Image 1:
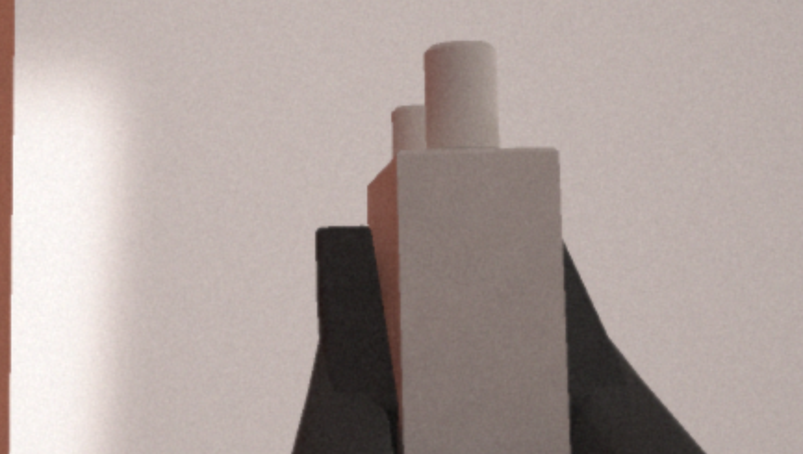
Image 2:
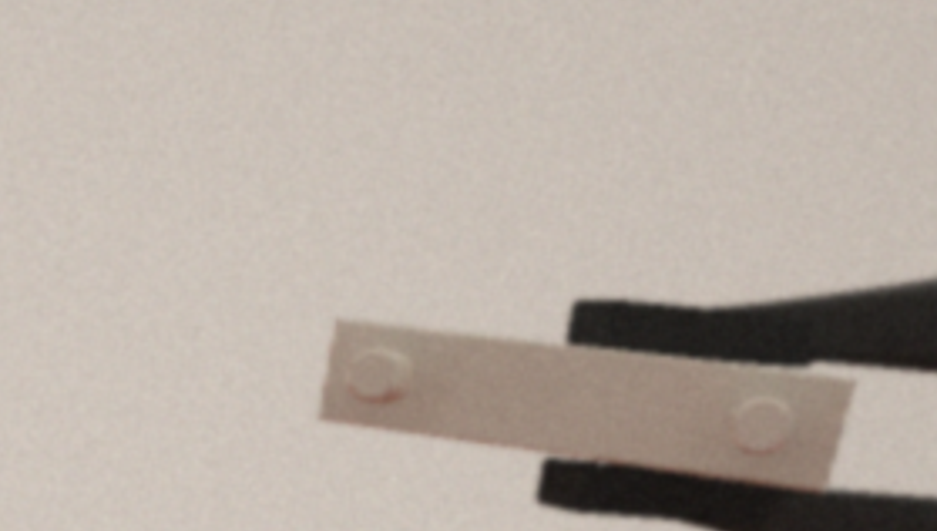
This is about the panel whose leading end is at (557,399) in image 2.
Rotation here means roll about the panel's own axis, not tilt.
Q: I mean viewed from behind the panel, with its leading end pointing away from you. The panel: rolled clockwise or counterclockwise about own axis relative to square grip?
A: Counterclockwise
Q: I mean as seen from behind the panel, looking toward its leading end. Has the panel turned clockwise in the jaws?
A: No
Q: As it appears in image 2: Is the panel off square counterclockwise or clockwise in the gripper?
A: Clockwise
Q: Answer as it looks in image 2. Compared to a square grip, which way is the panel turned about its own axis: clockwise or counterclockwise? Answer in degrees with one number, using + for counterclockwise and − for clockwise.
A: -2
